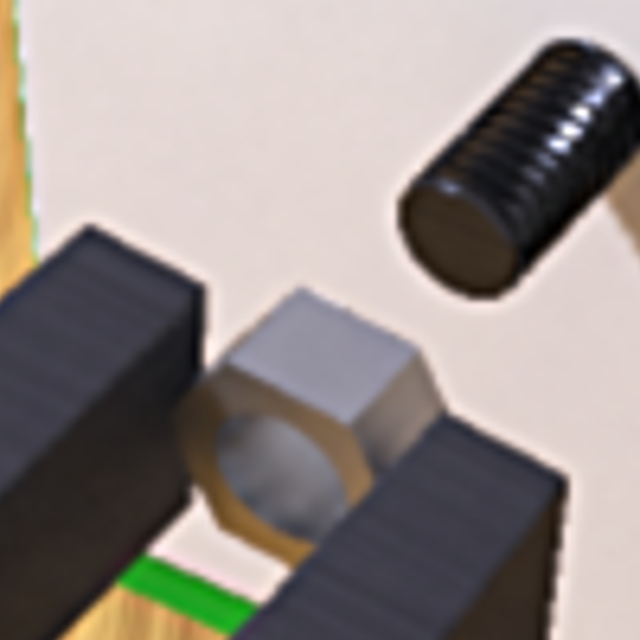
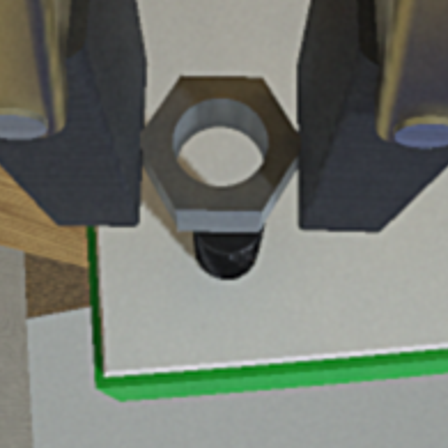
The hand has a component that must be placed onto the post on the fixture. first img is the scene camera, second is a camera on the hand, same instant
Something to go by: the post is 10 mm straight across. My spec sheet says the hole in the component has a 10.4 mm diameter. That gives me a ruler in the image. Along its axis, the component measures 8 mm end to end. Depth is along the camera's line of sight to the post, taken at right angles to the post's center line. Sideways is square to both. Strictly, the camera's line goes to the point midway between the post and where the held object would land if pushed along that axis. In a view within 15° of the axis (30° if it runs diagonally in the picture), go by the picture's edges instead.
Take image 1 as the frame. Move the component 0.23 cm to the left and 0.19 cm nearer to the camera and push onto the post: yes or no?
Yes. It's already straight, so go ahead.
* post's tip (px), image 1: (454, 243)
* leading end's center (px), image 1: (355, 399)
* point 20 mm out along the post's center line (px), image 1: (282, 424)
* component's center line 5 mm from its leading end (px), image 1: (312, 445)
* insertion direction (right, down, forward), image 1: [0.56, -0.63, 0.54]
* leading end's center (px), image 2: (220, 167)
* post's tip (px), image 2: (228, 219)
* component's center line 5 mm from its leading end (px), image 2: (220, 152)
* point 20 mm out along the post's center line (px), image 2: (231, 170)
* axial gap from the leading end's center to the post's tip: 1.32 cm
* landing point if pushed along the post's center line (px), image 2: (219, 200)
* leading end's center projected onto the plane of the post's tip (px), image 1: (467, 280)
